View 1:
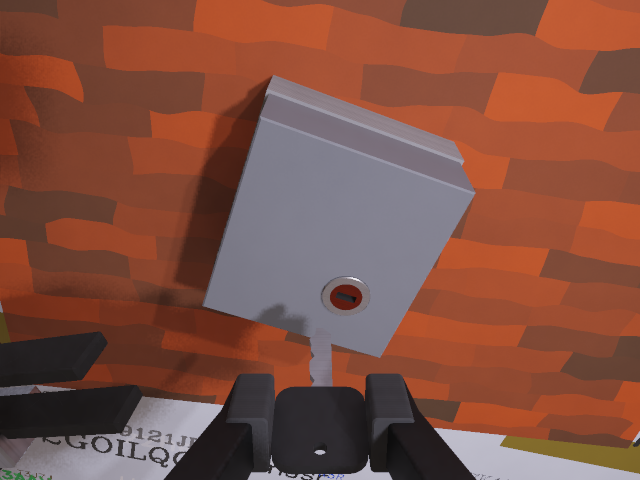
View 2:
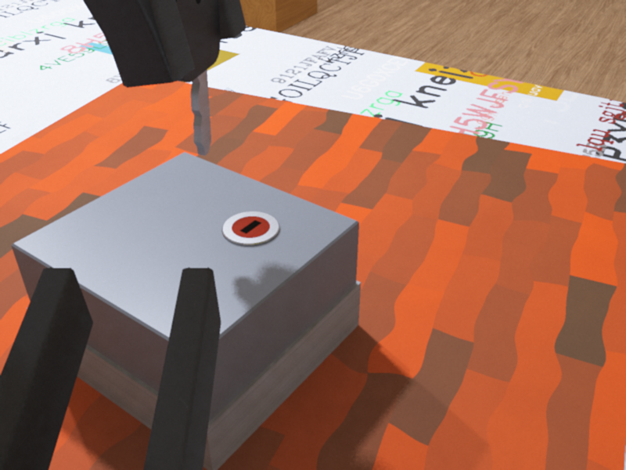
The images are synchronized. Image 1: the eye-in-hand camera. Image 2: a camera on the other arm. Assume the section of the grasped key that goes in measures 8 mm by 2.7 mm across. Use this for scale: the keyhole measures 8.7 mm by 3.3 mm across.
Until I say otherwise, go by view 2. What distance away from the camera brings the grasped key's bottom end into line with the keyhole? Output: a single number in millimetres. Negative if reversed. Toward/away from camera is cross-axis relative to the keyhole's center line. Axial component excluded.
4.8
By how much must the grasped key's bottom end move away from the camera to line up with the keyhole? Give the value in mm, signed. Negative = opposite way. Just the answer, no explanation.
4.8
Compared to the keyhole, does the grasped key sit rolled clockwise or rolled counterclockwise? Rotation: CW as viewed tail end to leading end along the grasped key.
counterclockwise
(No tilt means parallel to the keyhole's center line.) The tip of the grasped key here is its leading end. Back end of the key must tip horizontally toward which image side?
Left
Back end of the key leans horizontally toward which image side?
Right
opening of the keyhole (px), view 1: (346, 297)
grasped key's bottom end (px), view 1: (319, 330)
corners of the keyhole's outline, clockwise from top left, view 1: (337, 291), (356, 297), (354, 303), (335, 297)
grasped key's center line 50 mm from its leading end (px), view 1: (320, 453)
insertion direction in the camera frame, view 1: [0.03, -0.52, 0.85]
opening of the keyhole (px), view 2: (250, 226)
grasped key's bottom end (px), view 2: (203, 153)
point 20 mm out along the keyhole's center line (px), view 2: (247, 179)
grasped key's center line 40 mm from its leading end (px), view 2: (194, 30)
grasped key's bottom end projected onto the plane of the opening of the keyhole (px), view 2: (212, 237)
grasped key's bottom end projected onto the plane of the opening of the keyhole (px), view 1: (322, 276)
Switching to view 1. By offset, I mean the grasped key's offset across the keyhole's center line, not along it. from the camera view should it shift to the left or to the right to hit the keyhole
to the right
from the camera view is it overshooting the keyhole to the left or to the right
to the left
